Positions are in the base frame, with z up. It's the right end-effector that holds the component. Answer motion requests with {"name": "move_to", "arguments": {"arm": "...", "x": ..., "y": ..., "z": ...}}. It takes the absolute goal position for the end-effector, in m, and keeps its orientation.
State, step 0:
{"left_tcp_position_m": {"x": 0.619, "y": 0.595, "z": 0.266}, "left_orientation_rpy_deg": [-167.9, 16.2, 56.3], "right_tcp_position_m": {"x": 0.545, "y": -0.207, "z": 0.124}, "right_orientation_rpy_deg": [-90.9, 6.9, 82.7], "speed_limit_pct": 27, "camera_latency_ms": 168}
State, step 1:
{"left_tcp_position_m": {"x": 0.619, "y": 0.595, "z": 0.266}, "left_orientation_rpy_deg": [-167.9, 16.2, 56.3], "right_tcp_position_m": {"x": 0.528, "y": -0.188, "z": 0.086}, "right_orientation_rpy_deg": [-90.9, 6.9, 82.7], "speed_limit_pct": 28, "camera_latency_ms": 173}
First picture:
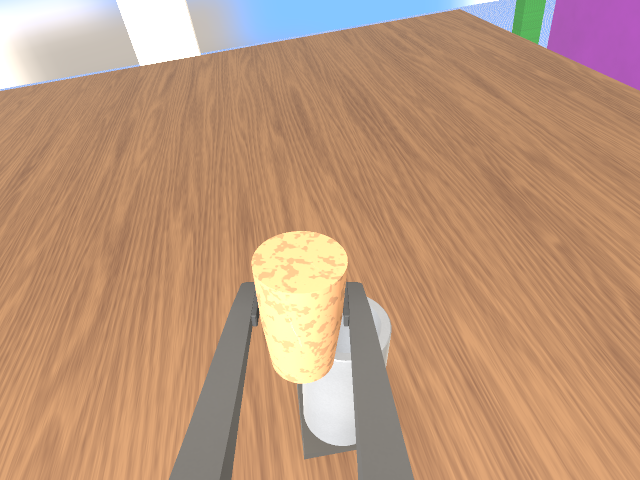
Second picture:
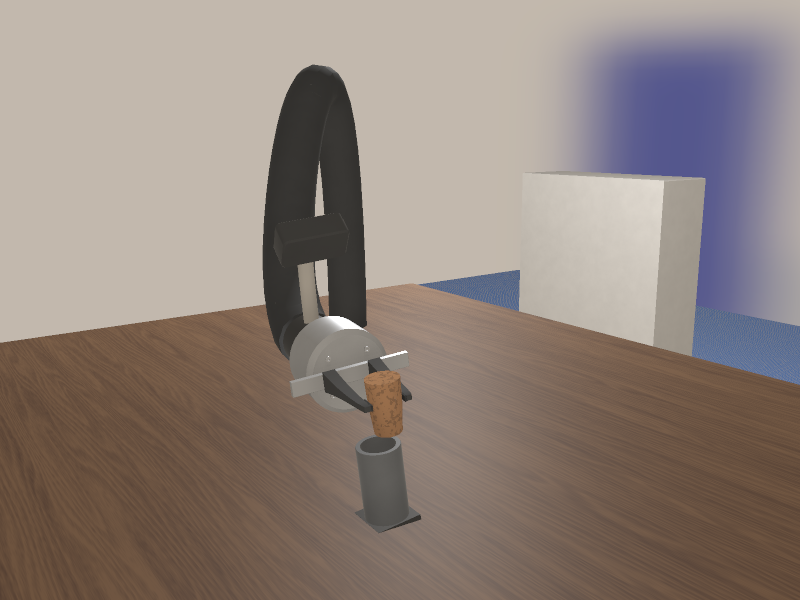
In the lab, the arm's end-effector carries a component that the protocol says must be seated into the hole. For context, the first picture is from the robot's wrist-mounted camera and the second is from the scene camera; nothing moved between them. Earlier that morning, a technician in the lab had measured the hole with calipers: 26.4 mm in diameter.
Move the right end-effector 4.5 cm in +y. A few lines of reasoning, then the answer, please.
Now at {"x": 0.528, "y": -0.188, "z": 0.086}
Move by {"x": 0.000, "y": 0.045, "z": 0.000}
x: 0.528 + 0.000 = 0.528
y: -0.188 + 0.045 = -0.143
z: 0.086 + 0.000 = 0.086
So: {"name": "move_to", "arguments": {"arm": "right", "x": 0.528, "y": -0.143, "z": 0.086}}
